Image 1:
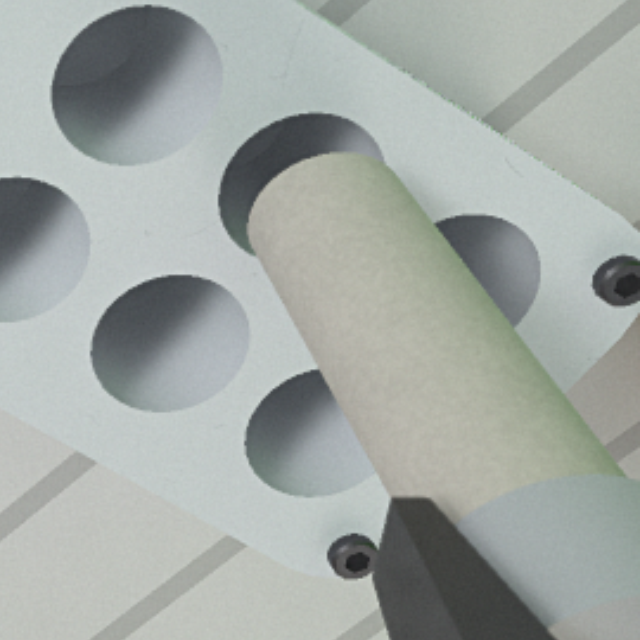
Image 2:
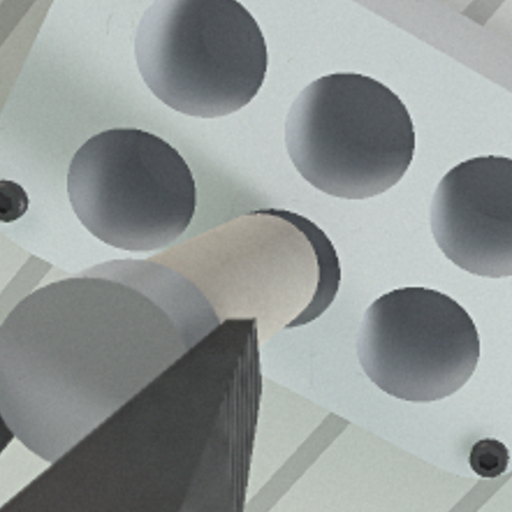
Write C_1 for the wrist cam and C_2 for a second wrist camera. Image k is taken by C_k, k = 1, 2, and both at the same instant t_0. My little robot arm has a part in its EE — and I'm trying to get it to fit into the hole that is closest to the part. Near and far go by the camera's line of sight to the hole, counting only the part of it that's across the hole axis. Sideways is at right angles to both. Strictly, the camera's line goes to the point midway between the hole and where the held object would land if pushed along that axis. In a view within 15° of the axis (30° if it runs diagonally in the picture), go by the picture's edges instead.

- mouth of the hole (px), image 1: (301, 190)
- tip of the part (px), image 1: (322, 211)
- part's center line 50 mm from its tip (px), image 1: (578, 604)
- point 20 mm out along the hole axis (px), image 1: (390, 279)
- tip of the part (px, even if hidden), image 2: (262, 269)
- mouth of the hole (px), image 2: (277, 269)
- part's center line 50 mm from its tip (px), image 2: (119, 358)
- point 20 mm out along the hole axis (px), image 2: (232, 323)
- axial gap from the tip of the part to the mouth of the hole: 3.0 mm
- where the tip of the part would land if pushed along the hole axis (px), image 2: (268, 262)
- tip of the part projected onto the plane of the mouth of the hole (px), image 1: (310, 199)
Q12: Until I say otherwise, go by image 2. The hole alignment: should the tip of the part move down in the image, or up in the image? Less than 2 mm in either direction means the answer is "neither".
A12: neither
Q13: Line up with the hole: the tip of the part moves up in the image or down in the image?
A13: down
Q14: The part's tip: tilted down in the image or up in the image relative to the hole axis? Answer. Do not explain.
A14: down
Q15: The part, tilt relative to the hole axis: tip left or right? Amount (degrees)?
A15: left, 1°
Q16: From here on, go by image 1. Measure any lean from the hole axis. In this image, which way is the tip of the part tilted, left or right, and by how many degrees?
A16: Right, 8 degrees
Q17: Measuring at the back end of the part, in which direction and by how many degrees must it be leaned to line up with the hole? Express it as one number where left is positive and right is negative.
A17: -8°
